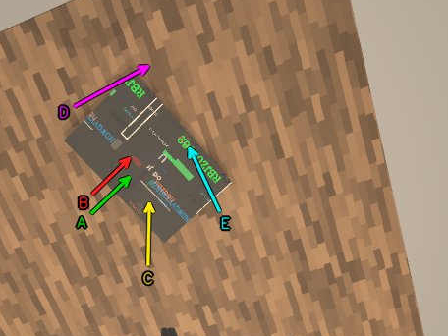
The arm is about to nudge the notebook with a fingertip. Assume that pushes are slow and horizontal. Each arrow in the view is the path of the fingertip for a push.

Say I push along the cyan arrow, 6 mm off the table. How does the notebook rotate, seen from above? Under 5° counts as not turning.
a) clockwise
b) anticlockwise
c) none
b
